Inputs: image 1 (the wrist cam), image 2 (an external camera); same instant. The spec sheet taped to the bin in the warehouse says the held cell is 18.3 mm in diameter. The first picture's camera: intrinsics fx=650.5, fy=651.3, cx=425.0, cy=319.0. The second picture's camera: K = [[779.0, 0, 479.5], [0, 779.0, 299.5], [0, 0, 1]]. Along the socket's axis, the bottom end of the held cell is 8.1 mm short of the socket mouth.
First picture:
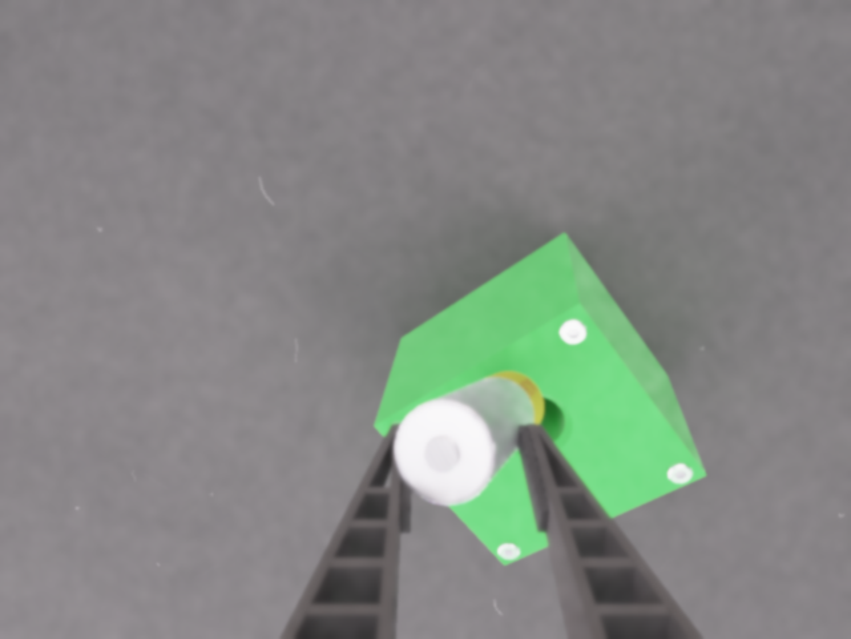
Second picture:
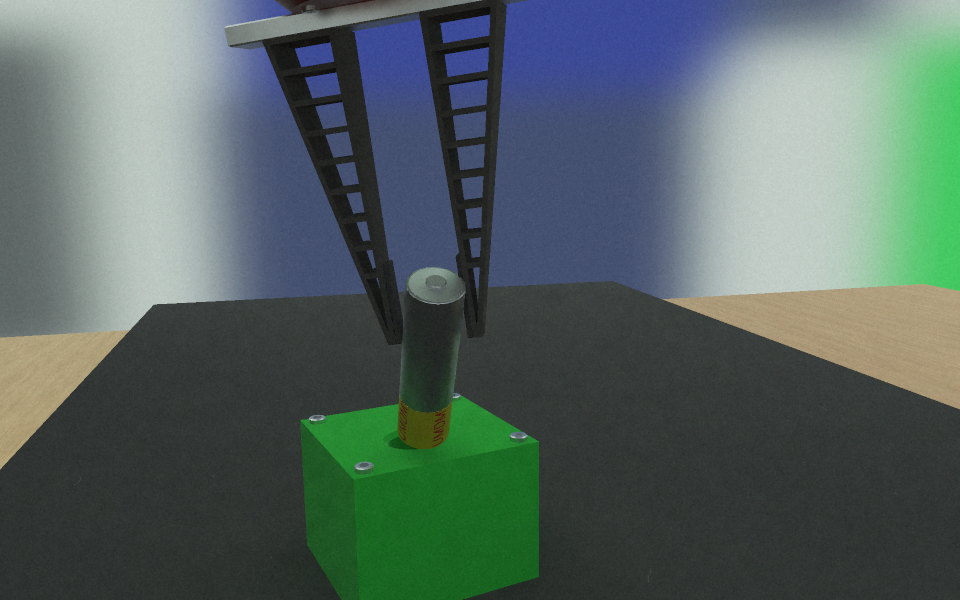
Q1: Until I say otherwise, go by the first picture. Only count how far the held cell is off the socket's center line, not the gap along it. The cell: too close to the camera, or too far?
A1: Too close
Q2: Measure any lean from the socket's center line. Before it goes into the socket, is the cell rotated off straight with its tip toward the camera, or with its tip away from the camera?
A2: It's rotated with its tip away from the camera.
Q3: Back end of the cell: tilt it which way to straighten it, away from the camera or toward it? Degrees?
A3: Away from the camera, 27°
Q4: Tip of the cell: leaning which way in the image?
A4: Right
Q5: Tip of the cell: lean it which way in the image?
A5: Left
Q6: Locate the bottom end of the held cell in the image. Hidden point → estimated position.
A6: [510, 405]
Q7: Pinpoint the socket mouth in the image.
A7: [532, 426]
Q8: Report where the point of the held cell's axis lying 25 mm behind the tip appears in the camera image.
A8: [490, 418]
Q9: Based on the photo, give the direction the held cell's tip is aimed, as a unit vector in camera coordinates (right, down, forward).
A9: [0.30, 0.00, 0.95]
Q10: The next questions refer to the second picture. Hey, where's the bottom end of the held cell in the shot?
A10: [423, 429]
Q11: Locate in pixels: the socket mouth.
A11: [413, 438]
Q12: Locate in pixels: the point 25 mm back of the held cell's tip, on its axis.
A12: [427, 379]
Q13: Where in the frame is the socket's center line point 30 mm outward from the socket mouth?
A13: [411, 360]
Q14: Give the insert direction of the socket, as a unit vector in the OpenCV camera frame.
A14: [0.01, 0.98, 0.18]
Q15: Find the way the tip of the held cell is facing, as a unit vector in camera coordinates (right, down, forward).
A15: [-0.10, 0.78, 0.62]
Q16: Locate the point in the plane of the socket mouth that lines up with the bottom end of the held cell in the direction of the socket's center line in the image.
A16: [423, 451]
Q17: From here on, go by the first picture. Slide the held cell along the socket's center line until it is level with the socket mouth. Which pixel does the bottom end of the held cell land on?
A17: [510, 388]
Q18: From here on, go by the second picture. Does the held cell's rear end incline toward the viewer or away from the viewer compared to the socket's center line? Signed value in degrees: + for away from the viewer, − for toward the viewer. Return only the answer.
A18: -29
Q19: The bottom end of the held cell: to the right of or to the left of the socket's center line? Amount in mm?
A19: right, 3.6 mm
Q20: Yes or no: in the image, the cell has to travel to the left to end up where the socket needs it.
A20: Yes
